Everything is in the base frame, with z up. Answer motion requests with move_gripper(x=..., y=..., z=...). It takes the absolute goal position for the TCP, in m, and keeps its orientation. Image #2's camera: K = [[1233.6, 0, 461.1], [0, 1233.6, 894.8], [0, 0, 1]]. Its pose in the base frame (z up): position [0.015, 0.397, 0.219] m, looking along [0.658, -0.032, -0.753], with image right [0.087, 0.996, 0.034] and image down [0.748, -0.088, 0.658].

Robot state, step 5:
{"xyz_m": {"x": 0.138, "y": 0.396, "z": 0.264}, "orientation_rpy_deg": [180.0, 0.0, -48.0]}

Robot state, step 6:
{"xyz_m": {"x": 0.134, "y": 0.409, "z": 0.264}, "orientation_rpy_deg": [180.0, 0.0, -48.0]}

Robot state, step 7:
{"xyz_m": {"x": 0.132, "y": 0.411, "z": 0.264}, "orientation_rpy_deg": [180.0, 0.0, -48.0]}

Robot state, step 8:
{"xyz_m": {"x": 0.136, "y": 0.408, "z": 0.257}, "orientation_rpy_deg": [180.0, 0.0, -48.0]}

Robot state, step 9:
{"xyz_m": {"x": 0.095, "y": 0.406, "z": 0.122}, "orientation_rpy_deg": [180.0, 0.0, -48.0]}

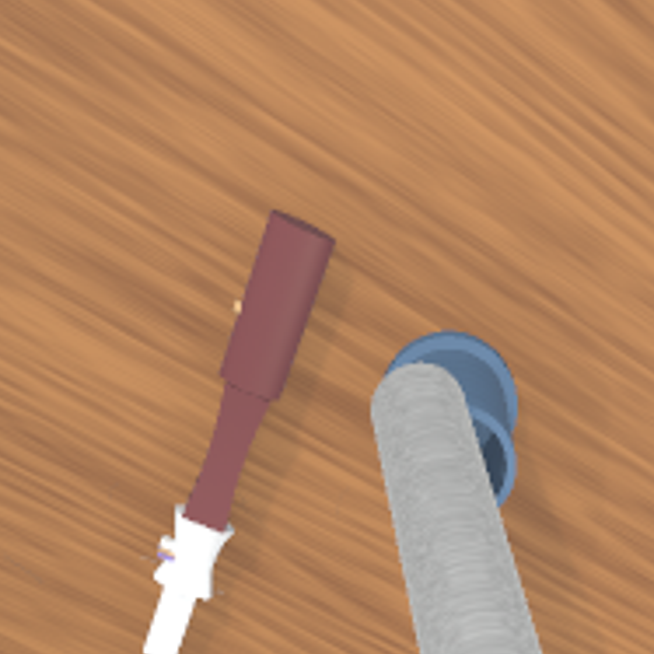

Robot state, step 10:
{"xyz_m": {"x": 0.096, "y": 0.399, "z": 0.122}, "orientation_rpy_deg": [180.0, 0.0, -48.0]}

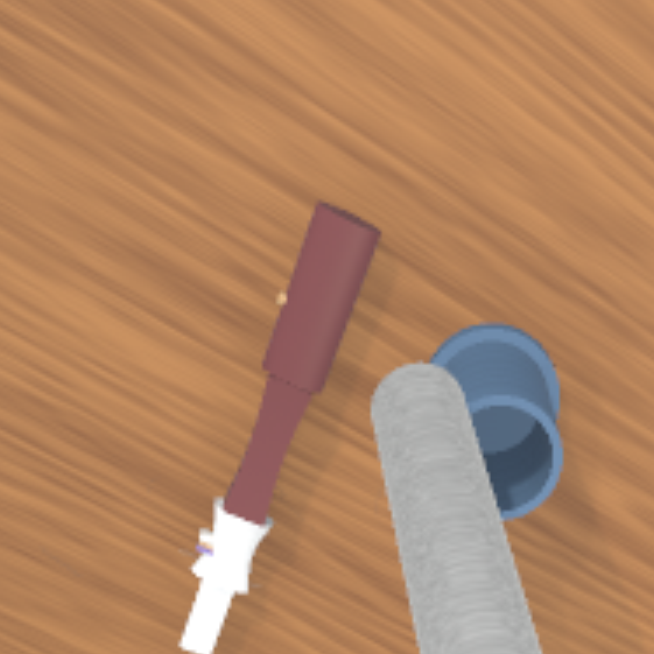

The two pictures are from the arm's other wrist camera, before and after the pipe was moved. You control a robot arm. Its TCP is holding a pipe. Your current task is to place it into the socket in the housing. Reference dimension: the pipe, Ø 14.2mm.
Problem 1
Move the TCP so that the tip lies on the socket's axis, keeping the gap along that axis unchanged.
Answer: move_gripper(x=0.106, y=0.411, z=0.122)
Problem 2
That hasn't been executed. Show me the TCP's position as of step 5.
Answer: {"x": 0.138, "y": 0.396, "z": 0.264}
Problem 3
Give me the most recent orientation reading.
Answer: [180.0, 0.0, -48.0]
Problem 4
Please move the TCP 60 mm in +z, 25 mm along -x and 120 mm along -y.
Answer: move_gripper(x=0.071, y=0.279, z=0.182)
